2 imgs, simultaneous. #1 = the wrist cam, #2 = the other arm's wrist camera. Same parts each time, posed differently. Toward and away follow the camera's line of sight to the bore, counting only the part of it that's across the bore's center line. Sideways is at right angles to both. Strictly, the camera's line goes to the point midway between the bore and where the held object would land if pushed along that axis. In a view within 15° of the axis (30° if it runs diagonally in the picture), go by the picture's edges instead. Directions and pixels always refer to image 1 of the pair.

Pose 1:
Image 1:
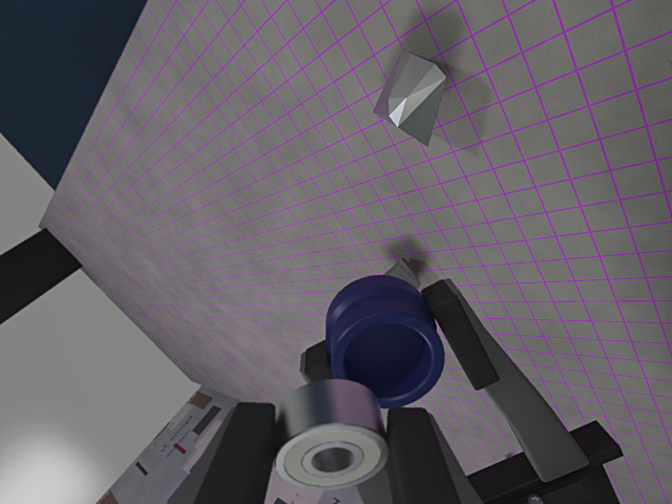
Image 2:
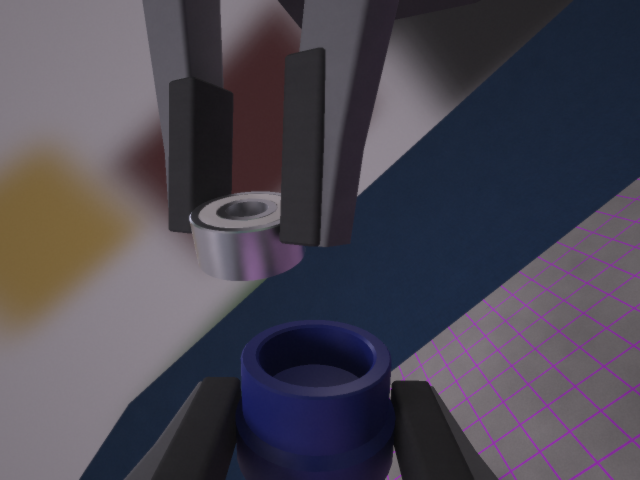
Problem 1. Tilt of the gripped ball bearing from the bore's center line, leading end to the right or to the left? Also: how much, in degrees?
2.5 degrees left
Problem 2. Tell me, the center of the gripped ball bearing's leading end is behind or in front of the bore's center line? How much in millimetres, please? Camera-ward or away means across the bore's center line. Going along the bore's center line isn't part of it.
2.5 mm in front
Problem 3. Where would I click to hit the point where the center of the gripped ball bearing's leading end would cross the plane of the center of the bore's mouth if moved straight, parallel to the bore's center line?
(327, 364)

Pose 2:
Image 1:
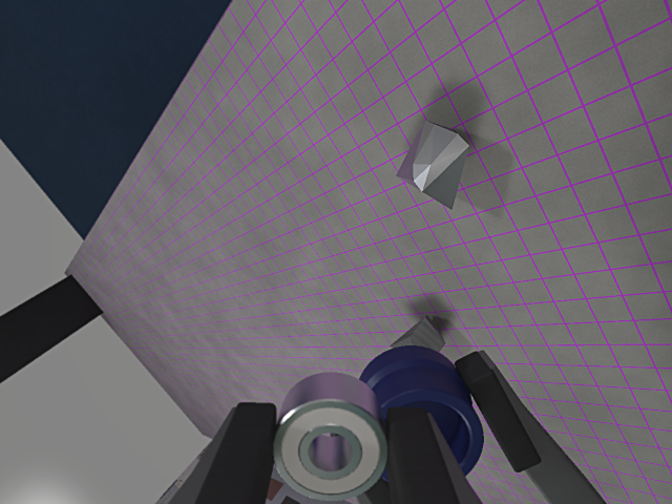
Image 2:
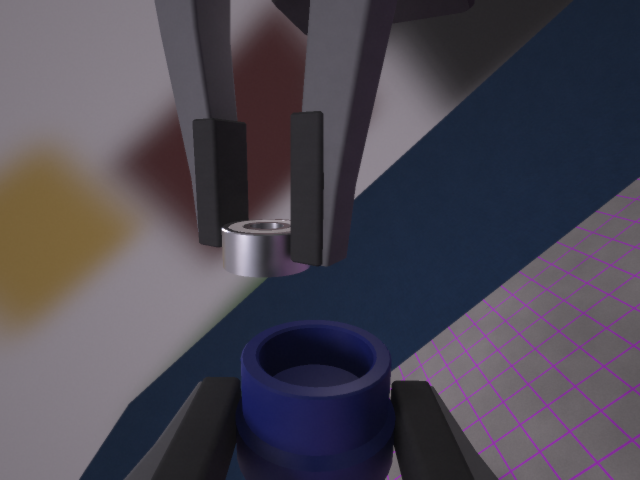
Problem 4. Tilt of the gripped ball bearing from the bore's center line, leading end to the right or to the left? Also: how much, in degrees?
0.0 degrees
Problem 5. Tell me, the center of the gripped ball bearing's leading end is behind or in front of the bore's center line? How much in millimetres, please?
18.9 mm in front
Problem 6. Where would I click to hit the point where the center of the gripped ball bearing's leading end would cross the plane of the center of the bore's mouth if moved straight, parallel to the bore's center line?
(332, 390)

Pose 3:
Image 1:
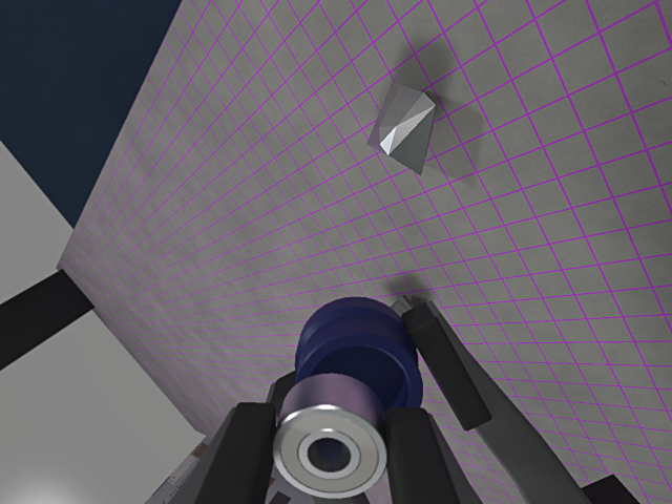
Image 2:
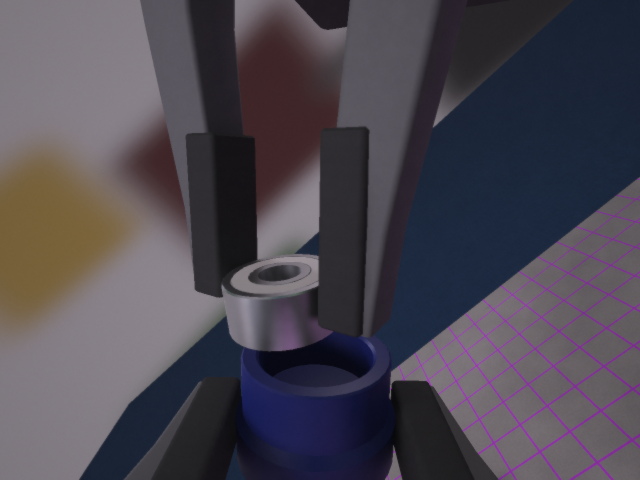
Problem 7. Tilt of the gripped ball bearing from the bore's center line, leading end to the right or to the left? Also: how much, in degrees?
3.8 degrees right
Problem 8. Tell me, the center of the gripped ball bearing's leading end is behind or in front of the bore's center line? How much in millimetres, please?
2.0 mm behind
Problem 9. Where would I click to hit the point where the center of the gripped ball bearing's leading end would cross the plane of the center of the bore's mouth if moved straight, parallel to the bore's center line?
(333, 400)

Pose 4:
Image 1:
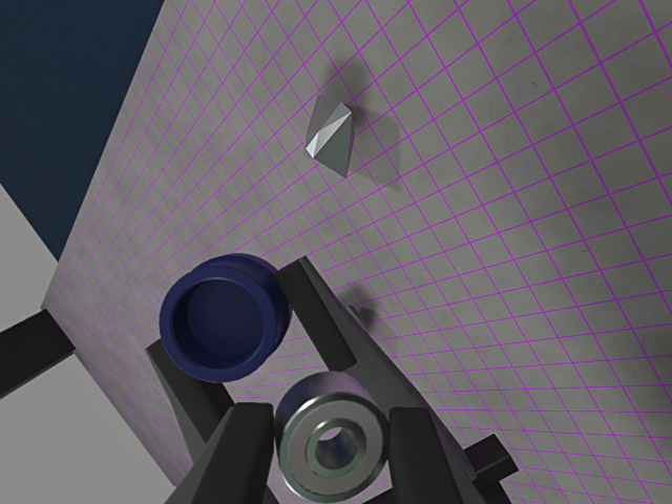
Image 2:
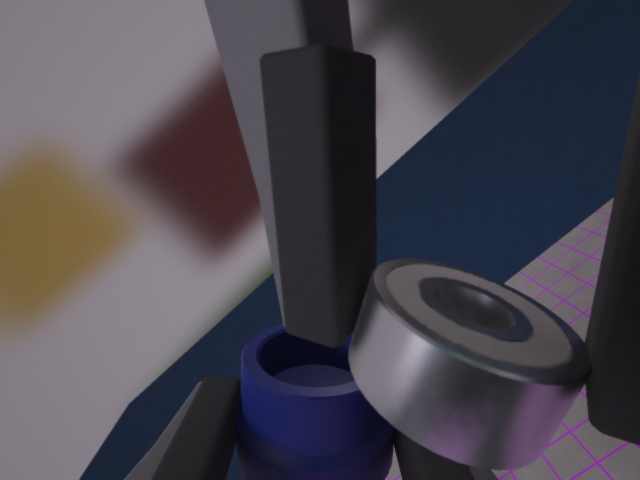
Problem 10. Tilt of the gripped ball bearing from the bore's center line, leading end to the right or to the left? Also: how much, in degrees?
13.7 degrees left
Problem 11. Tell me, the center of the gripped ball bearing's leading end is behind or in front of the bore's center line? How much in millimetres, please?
4.5 mm behind
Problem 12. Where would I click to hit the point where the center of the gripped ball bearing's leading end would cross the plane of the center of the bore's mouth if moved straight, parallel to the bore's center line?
(327, 394)

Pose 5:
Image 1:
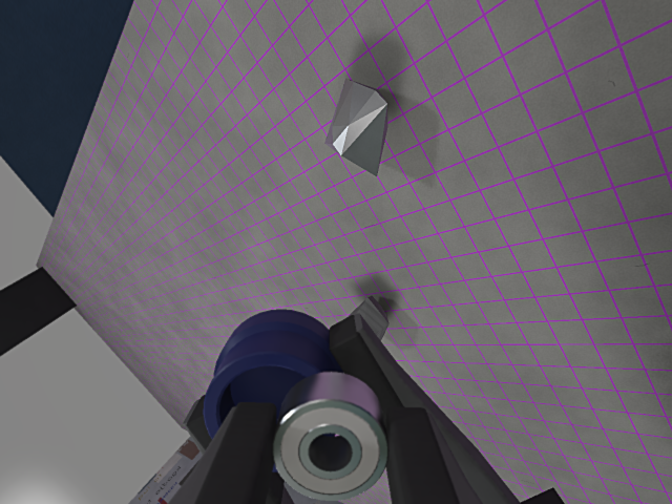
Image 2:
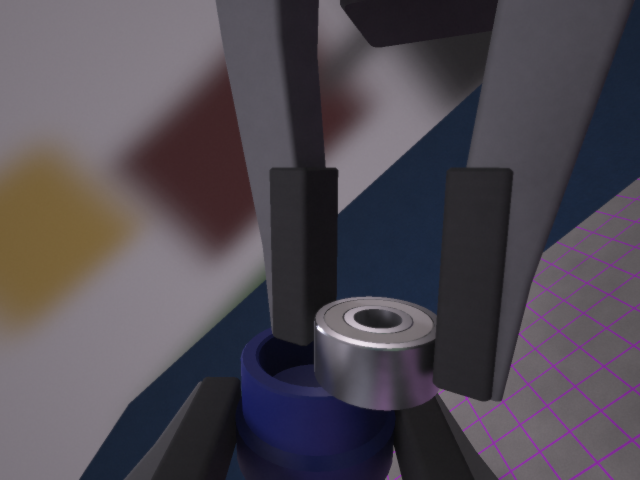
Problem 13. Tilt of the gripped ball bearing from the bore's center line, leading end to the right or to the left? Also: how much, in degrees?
1.3 degrees right
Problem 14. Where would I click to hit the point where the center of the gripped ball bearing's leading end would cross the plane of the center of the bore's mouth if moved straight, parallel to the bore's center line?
(331, 418)
